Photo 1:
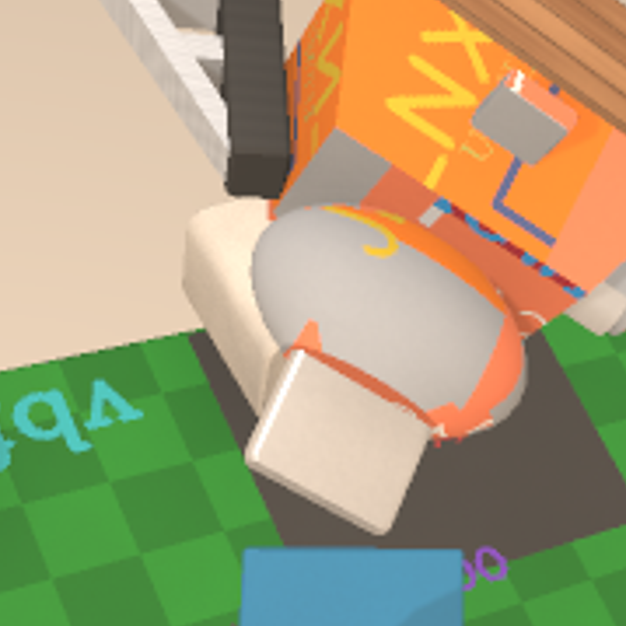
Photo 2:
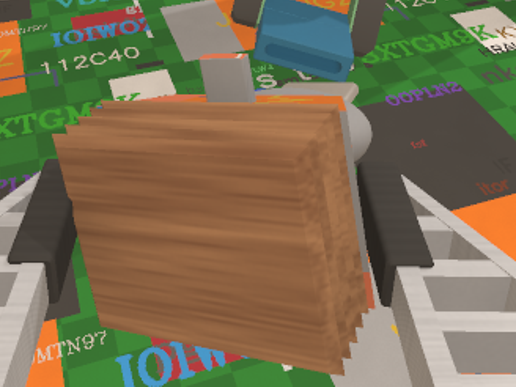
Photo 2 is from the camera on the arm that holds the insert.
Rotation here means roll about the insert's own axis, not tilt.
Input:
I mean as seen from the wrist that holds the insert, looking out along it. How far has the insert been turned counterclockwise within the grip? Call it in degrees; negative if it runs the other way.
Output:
11.7
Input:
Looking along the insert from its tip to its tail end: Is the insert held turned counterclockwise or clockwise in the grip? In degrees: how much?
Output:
Clockwise, 11.7 degrees
